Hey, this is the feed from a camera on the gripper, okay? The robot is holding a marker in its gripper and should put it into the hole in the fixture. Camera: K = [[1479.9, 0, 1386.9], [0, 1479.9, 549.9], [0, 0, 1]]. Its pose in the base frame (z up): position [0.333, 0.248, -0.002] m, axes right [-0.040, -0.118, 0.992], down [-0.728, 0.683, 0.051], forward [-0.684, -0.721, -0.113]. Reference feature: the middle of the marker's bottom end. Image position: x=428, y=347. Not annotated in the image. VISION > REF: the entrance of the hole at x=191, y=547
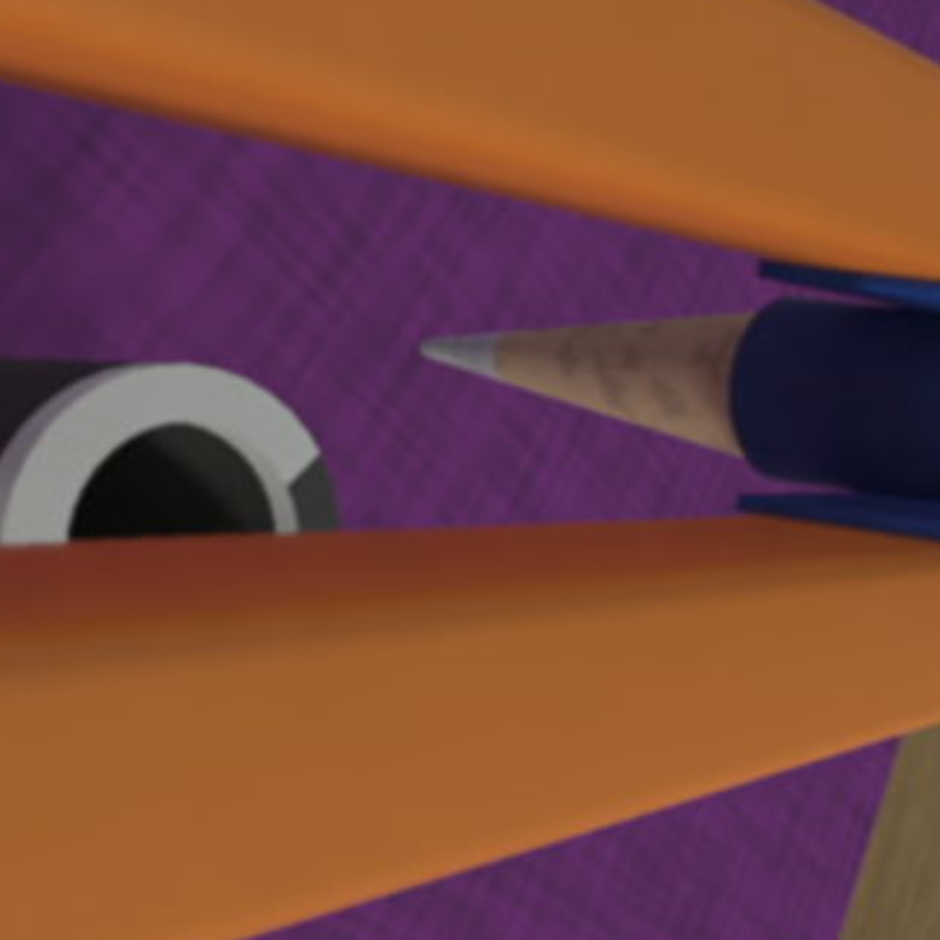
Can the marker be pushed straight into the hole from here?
No. Tilt the marker's rear end 4 degrees up in the image and 7 degrees away from the camera, pivoting on its leading end. Move the marker 16.5 mm down in the image and 15.3 mm toward the camera. Then slide it straight in.

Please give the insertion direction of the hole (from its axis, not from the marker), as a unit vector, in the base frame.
[0.00, 0.00, -1.00]

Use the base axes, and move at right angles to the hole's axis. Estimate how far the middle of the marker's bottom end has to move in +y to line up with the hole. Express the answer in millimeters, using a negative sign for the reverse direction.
22.4

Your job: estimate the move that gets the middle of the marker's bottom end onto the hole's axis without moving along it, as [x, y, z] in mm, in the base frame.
[-2.4, 22.4, 0.0]

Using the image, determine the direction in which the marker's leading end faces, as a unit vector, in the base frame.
[-0.02, -0.13, -0.99]
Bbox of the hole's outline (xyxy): [65, 421, 297, 672]
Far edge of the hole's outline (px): x=297, y=543
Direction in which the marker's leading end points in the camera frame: [-0.97, -0.13, 0.22]
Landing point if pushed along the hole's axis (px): x=361, y=345
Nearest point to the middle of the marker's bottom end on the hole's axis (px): x=266, y=551
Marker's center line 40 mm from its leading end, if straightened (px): x=885, y=365
